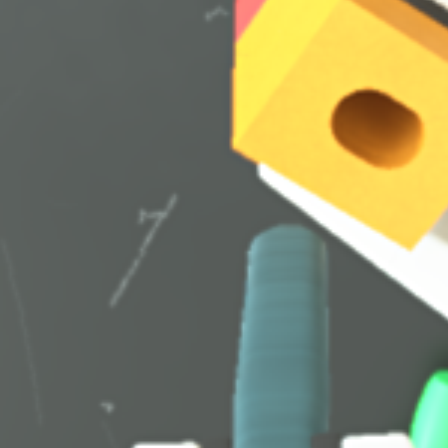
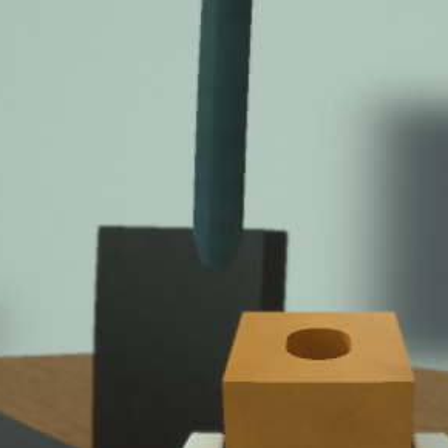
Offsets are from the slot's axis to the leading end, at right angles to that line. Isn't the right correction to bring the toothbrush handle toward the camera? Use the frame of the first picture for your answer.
Yes

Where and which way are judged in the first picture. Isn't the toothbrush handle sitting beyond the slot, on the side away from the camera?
Yes

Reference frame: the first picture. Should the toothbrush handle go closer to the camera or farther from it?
Closer

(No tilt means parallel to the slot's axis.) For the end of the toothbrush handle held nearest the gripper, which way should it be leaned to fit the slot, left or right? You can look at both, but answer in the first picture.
right

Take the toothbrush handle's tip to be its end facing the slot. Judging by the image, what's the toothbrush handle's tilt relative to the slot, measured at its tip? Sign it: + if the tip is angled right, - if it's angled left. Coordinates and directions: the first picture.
2°

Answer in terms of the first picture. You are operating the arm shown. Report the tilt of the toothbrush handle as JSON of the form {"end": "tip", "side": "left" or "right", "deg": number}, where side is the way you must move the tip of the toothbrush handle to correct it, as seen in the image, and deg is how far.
{"end": "tip", "side": "left", "deg": 2}

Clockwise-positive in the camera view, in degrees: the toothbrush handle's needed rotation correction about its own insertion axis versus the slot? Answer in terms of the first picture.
36°

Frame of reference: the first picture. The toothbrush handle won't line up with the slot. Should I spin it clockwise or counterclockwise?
Spin it 36° clockwise.

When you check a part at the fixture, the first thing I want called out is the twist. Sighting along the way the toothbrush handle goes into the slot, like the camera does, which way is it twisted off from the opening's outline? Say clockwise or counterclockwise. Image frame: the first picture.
counterclockwise

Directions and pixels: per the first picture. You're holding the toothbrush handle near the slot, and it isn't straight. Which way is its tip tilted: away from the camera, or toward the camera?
away

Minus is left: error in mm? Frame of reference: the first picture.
-11.6 mm

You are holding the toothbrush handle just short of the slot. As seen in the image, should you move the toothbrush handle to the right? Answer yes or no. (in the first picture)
Yes
